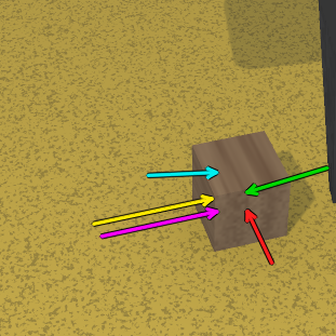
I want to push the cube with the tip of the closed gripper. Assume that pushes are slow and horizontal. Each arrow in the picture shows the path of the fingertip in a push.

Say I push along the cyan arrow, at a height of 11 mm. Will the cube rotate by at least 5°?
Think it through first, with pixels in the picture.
The push goes from [148, 175] to [216, 172].
In the picture, it goes mostly right.
The center of mass is at [239, 190]. Projected to the push's height, it's at [239, 195].
The push's line passes above the center of mass.
Pushing right, above the center of mass, turns it clockwise.
Answer: Yes
